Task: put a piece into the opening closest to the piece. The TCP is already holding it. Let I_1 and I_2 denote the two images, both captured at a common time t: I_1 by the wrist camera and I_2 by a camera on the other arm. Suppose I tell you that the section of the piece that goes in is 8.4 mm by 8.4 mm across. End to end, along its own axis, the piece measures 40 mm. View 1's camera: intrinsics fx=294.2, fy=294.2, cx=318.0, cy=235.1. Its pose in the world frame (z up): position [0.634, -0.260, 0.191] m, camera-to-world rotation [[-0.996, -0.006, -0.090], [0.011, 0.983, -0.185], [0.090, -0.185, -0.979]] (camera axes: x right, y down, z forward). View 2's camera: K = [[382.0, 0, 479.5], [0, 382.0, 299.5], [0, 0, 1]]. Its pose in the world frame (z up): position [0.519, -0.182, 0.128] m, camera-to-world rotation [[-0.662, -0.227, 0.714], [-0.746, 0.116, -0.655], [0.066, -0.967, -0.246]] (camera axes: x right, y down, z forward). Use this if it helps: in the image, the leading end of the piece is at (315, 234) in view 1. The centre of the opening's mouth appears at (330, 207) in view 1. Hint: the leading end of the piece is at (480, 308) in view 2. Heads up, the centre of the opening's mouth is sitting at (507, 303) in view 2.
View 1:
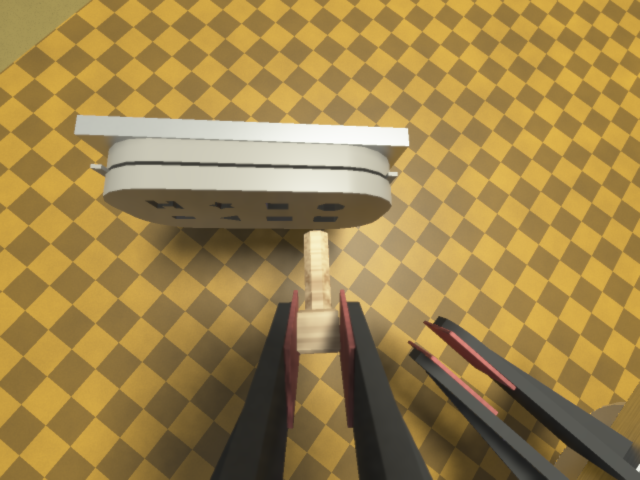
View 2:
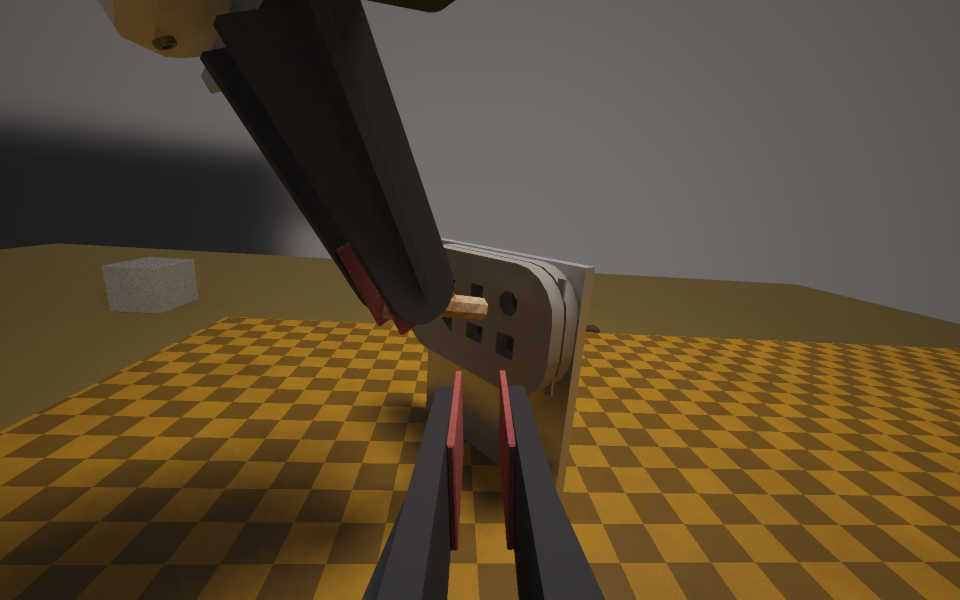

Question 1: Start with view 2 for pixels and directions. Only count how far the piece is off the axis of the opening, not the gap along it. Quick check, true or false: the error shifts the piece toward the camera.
False

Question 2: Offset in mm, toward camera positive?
-5.7 mm

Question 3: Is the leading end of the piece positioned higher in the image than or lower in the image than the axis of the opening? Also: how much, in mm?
Lower, 0.1 mm

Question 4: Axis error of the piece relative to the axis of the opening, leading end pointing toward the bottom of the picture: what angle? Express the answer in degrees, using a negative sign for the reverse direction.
10.8

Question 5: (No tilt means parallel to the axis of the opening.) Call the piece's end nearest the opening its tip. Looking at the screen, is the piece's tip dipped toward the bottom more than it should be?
Yes

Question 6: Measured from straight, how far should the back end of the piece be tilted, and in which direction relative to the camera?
4.6°, away from the camera

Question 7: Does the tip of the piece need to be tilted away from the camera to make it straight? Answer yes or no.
no
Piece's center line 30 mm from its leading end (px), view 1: (318, 320)
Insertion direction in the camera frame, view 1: [-0.01, -0.98, 0.19]
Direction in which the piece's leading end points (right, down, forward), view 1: [-0.04, -0.92, 0.38]
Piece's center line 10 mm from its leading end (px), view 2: (461, 306)
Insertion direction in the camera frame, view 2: [0.75, -0.12, 0.66]
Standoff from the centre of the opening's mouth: 9.7 mm
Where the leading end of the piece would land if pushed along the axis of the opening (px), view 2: (498, 305)
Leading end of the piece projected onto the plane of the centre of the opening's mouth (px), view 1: (315, 208)

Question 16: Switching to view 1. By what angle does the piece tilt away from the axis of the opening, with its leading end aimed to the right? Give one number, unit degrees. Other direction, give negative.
-1.7

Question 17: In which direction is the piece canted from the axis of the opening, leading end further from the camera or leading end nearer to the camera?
Further
